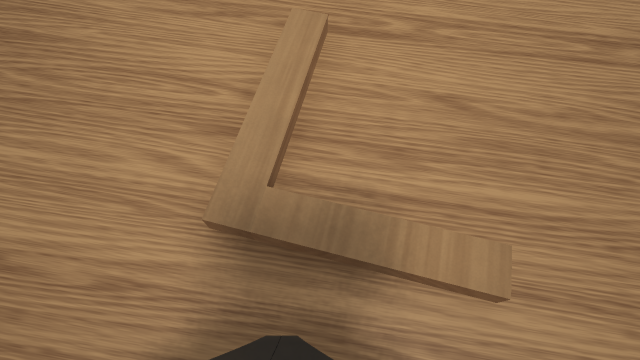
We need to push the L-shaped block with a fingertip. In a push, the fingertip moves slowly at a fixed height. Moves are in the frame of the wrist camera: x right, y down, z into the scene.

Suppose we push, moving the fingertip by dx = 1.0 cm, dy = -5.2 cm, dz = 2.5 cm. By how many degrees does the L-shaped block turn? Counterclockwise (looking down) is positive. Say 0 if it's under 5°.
0

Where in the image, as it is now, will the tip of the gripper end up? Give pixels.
(310, 198)
